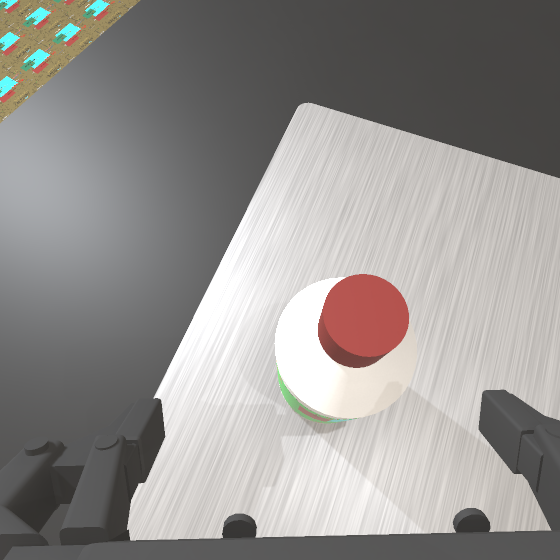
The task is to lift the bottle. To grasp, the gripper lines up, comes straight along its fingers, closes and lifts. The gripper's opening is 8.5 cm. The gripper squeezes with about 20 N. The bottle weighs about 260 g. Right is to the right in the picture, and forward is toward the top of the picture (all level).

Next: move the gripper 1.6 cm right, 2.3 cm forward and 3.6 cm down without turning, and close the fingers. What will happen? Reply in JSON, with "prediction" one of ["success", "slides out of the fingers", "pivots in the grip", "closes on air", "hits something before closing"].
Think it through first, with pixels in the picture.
Open fingertips: [240, 356] and [469, 350]
Their height above the table: 13.4 cm
Way in: clear.
The fingers overlap it by 1.5 cm from their tips.
Width at the pads: 2.5 cm
Once gripped, the pads press on it about 20° from head-on.
Weight: about 260 g
Center of mass: [333, 360]
The pads can hold that.
Answer: {"prediction": "success"}
